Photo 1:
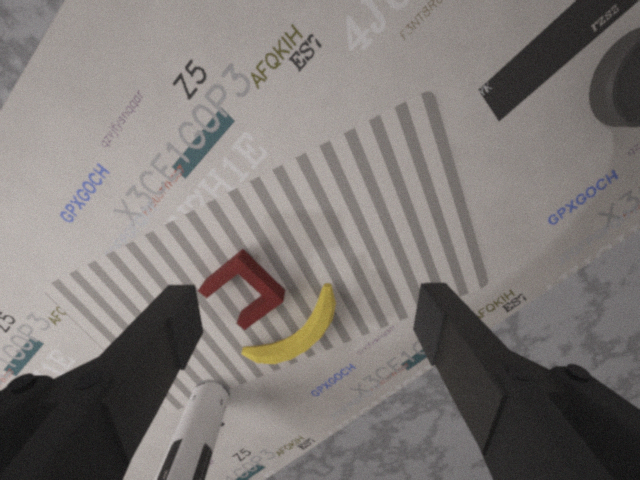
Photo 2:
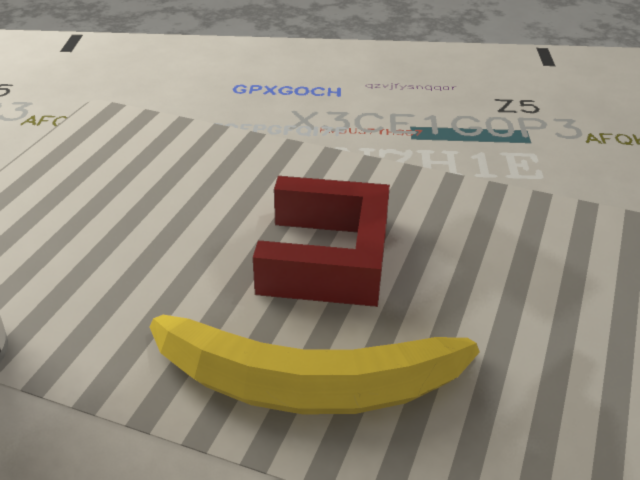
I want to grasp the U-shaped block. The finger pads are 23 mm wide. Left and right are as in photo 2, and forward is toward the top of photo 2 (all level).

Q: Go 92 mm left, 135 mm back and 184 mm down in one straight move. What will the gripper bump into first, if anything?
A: Nothing
